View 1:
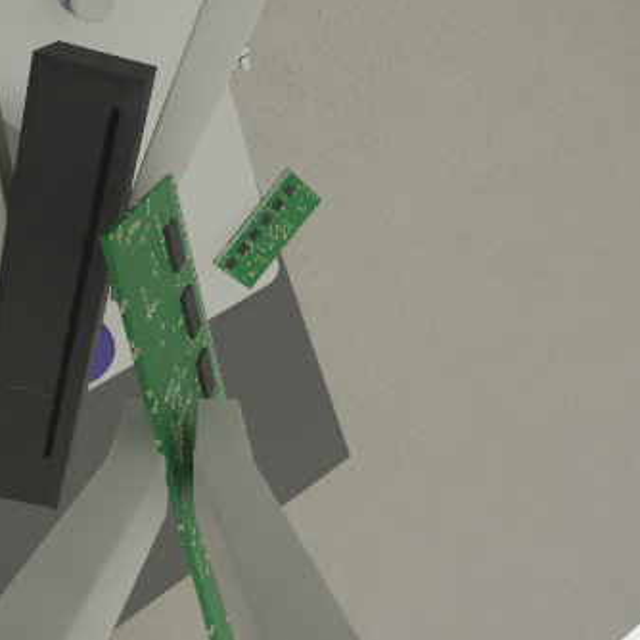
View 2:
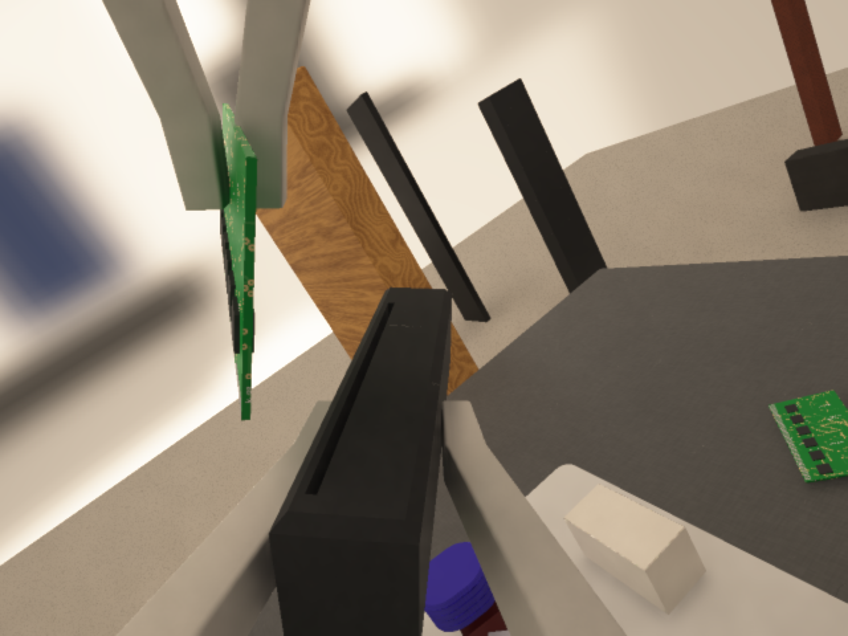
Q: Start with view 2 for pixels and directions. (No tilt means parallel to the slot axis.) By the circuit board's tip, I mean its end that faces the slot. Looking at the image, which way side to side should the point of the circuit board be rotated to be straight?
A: Right
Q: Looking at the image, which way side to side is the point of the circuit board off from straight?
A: Left
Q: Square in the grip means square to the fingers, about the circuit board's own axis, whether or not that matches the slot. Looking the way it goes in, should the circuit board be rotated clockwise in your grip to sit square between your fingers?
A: Yes
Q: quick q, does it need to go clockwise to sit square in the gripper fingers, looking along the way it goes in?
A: yes
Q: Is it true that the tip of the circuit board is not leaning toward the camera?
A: Yes
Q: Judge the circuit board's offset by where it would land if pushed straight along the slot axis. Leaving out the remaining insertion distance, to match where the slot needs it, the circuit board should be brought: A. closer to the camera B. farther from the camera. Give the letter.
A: A
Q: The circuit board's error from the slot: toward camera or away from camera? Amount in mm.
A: Away from camera, 15.5 mm.
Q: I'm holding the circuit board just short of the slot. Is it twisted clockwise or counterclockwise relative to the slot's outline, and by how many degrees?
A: Counterclockwise, 27 degrees.
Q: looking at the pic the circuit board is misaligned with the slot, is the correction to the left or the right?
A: to the right
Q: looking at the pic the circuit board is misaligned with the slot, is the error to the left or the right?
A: to the left
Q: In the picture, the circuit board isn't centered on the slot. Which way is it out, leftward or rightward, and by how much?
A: Leftward, 30.6 mm
